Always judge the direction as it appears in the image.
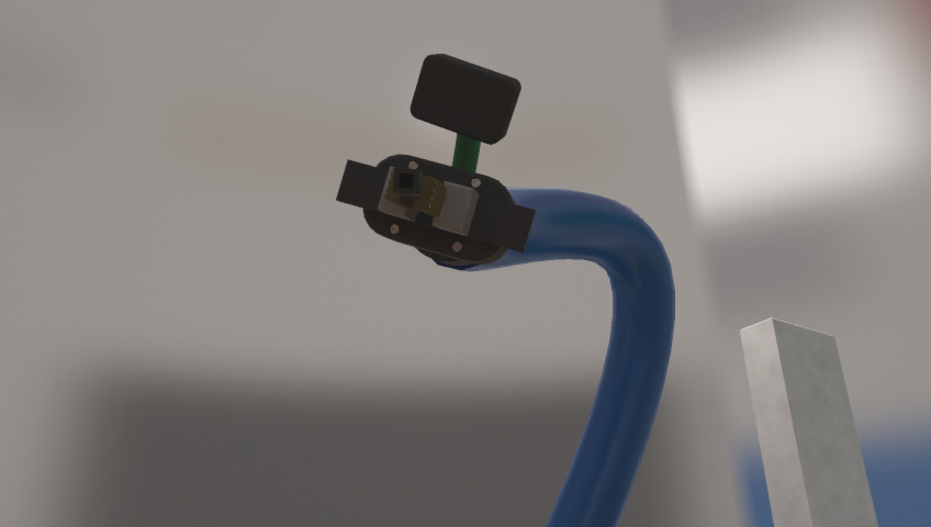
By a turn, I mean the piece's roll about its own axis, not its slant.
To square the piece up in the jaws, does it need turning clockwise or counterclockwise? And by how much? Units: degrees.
Clockwise, 11°

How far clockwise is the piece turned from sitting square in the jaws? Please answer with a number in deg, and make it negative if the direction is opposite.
-11
